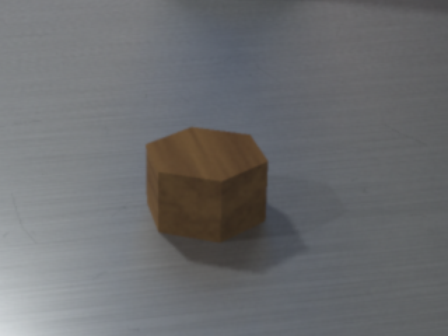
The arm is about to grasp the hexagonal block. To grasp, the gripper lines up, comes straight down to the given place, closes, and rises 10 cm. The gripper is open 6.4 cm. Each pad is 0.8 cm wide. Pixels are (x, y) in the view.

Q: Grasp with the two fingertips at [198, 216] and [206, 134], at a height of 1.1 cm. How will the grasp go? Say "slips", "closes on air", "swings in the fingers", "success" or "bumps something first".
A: success
